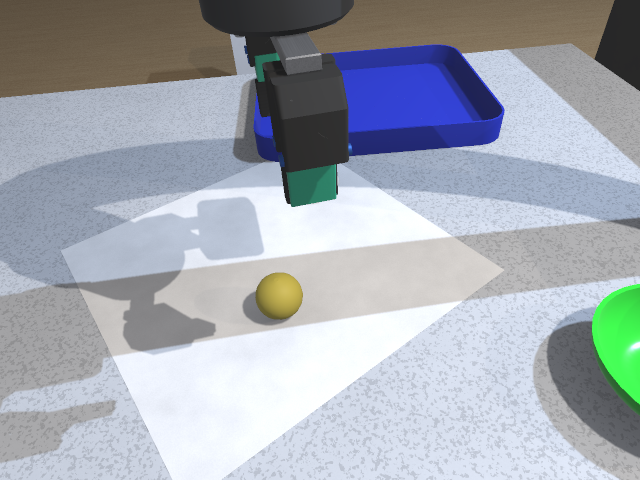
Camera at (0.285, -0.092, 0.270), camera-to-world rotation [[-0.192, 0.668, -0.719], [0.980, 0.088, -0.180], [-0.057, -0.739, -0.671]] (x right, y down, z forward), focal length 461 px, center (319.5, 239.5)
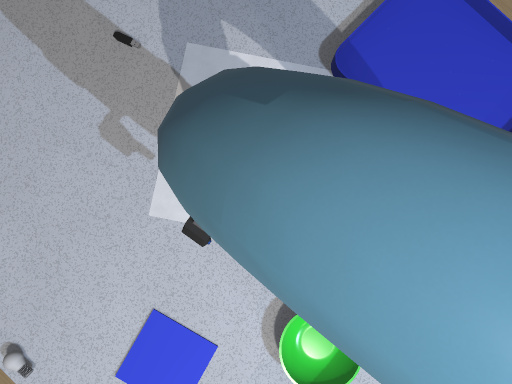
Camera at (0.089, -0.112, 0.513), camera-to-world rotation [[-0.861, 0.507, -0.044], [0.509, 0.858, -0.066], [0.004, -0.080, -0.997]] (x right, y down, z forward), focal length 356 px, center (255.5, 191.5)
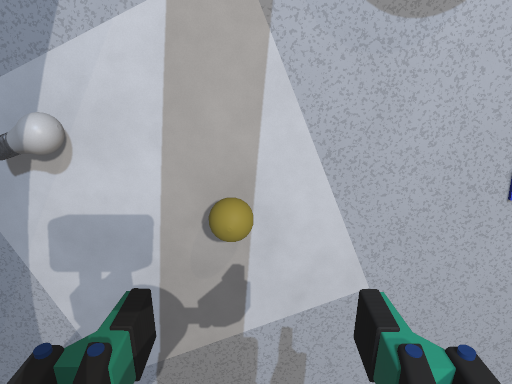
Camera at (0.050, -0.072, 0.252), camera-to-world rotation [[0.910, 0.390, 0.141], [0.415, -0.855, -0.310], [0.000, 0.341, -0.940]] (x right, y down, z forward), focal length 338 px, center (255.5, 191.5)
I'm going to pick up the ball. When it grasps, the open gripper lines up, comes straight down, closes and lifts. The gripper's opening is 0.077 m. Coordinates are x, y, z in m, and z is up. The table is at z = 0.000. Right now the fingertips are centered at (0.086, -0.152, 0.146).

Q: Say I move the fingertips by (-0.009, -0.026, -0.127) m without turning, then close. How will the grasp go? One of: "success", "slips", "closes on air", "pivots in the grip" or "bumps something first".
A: success
